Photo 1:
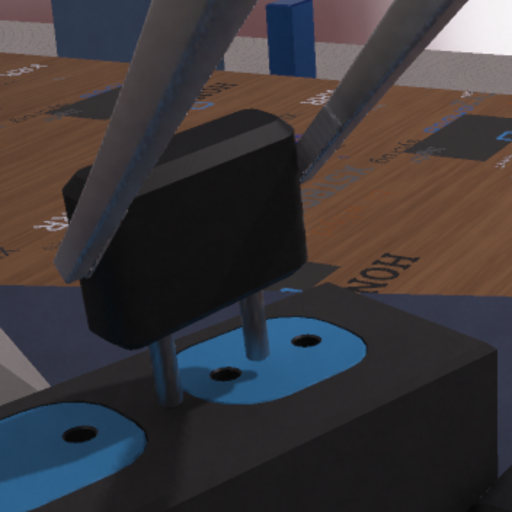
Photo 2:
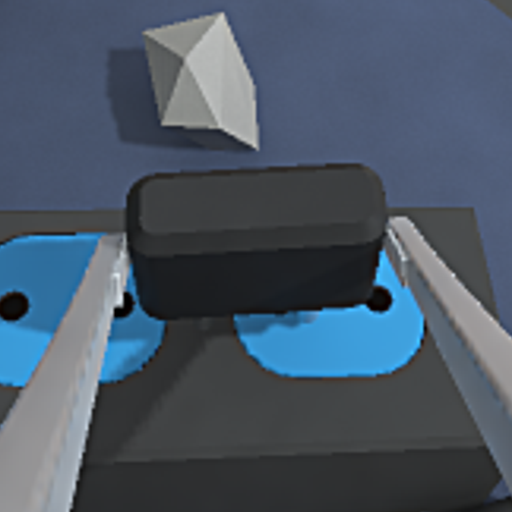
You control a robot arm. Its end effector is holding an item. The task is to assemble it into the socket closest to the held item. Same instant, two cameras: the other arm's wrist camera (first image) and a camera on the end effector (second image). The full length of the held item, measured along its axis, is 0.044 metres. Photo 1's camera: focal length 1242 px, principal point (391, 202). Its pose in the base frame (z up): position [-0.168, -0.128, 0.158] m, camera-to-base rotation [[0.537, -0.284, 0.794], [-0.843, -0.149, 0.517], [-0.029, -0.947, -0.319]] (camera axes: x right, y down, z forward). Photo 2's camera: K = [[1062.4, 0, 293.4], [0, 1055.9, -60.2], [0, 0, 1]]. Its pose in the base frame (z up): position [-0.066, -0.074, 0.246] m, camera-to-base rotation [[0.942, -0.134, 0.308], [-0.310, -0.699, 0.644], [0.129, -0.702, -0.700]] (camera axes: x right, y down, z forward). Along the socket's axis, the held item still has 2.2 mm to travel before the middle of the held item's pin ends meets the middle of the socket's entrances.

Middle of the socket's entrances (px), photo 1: (267, 356)
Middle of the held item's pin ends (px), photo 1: (215, 379)
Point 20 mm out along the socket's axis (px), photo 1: (260, 255)
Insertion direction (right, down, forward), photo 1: [0.03, 0.95, 0.32]
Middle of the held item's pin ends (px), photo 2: (255, 316)
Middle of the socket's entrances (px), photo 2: (328, 299)
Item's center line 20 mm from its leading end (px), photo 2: (255, 269)
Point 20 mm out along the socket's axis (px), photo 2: (345, 247)
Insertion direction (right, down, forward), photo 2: [-0.13, 0.70, 0.70]
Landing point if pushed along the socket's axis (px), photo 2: (253, 321)
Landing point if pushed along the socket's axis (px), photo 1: (216, 390)
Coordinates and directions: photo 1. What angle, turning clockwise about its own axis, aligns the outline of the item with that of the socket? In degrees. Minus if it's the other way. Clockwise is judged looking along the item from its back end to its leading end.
0.0
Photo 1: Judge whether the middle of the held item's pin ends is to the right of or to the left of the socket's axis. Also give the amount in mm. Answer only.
9 mm left
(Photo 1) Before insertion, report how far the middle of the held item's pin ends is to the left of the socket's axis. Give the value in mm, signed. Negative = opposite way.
9
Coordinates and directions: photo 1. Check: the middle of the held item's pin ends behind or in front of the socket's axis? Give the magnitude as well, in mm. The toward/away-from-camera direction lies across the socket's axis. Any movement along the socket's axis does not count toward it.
12 mm in front
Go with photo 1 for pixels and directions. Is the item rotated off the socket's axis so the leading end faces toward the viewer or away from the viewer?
Away
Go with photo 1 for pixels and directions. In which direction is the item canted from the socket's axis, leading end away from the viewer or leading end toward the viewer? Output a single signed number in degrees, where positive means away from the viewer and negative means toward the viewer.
5.4
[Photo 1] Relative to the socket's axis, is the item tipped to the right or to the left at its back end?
Left
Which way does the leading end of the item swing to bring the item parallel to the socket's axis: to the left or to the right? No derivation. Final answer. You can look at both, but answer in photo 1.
Left
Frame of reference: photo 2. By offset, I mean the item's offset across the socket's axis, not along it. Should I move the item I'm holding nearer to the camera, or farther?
I should move it farther.
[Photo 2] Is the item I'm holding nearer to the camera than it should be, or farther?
It's nearer than it should be.
